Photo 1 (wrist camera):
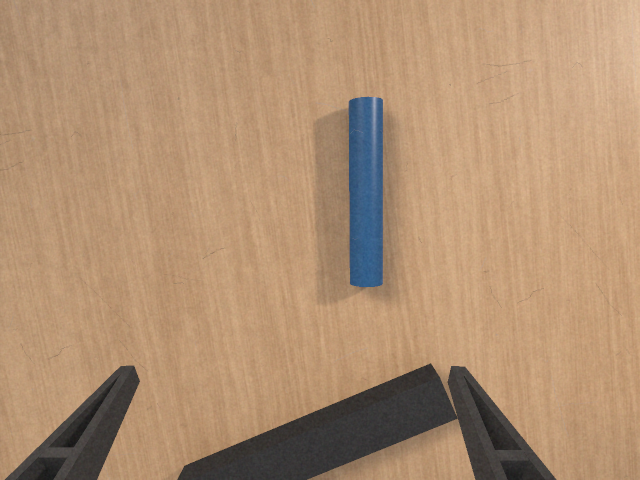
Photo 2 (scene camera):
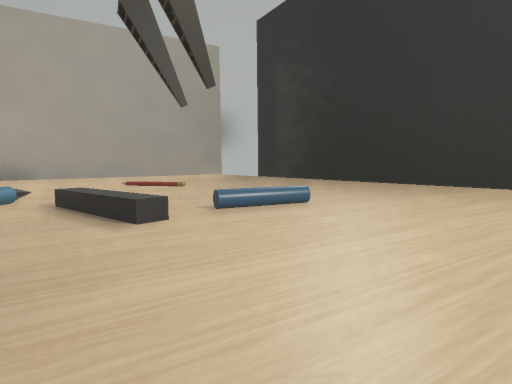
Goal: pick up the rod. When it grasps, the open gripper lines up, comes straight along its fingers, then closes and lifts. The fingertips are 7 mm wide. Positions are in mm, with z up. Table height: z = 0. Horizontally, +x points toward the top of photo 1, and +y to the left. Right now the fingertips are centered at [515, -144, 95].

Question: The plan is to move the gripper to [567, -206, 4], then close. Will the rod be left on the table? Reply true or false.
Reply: false

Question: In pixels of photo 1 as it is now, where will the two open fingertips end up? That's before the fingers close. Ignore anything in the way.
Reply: [343, 194] and [521, 193]

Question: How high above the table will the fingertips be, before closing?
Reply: 4 mm

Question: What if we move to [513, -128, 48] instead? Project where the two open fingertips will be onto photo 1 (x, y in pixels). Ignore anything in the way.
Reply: [153, 326] and [370, 326]

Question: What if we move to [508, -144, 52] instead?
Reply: [190, 342] and [414, 342]
